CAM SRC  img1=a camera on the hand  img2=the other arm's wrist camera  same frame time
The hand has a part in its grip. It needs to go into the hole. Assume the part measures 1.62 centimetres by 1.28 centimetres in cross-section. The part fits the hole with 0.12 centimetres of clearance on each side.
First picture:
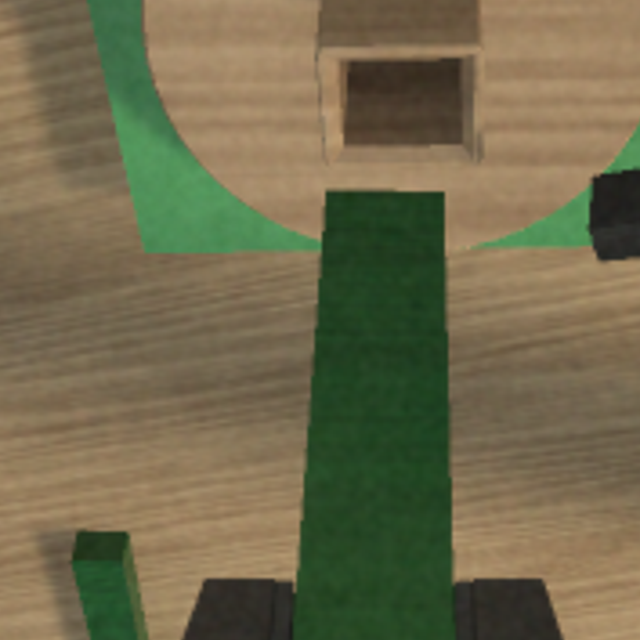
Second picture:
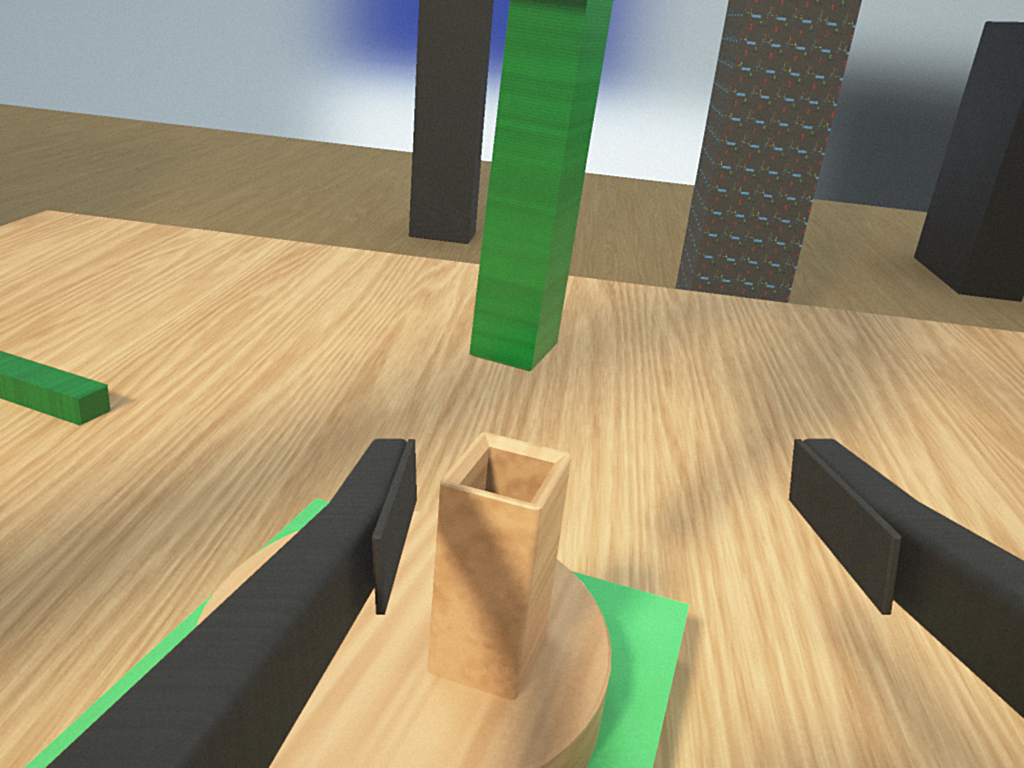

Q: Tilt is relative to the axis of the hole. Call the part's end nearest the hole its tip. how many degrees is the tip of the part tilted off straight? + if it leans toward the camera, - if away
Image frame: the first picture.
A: -2°

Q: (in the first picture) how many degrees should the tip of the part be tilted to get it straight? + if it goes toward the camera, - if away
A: +2°

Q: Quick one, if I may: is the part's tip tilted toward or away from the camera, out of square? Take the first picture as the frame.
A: Away

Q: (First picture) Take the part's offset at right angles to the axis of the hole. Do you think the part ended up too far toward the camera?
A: No

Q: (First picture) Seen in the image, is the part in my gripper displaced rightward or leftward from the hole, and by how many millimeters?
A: Leftward, 2 mm

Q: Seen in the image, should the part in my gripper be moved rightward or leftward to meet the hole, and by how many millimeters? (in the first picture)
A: Rightward, 2 mm
